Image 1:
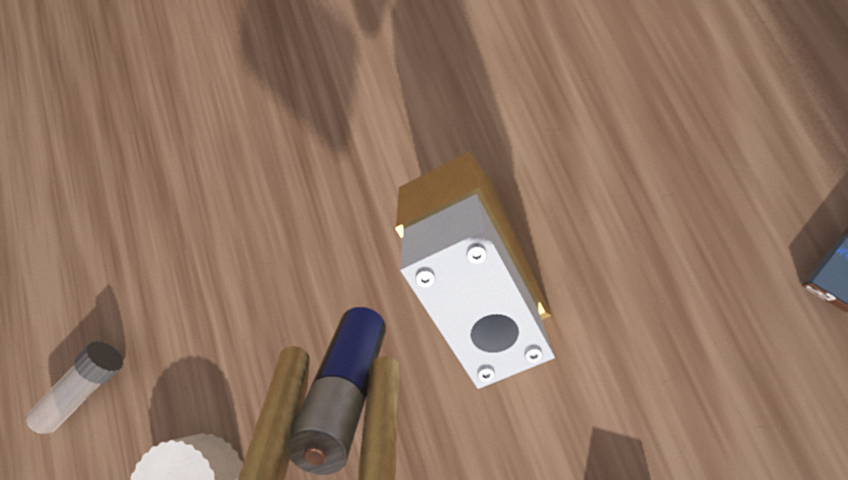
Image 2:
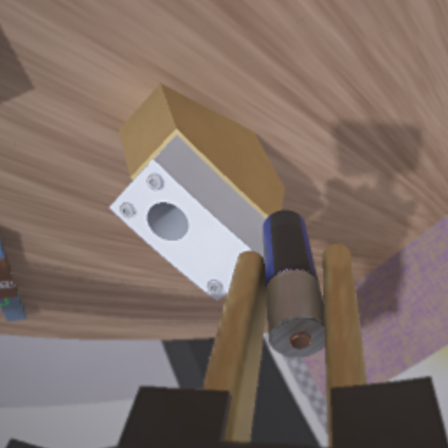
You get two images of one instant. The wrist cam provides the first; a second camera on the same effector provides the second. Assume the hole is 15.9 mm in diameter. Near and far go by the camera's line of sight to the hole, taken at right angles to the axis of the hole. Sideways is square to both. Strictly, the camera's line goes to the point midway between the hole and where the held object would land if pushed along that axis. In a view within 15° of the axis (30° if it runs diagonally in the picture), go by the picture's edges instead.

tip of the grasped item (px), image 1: (363, 325)
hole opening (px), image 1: (494, 333)
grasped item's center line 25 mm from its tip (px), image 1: (343, 379)
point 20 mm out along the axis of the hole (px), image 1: (503, 376)
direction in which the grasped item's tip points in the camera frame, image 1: [0.11, -0.43, 0.90]
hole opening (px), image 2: (167, 222)
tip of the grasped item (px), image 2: (284, 228)
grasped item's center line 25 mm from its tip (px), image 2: (290, 274)
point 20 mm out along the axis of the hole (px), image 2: (149, 252)
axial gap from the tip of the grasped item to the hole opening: 6 mm
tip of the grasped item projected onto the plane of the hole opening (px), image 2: (285, 219)
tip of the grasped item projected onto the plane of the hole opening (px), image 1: (364, 314)
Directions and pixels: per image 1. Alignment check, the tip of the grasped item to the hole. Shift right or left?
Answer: right
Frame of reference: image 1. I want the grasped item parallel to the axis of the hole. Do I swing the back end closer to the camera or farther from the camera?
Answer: farther
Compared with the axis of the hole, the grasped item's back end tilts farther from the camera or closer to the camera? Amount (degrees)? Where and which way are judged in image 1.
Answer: 3 degrees closer
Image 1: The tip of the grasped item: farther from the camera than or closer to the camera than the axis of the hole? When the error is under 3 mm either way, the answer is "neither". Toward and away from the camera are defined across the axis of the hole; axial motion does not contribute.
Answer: closer
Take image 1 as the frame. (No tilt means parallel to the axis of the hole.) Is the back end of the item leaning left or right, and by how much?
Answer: Left, 7°
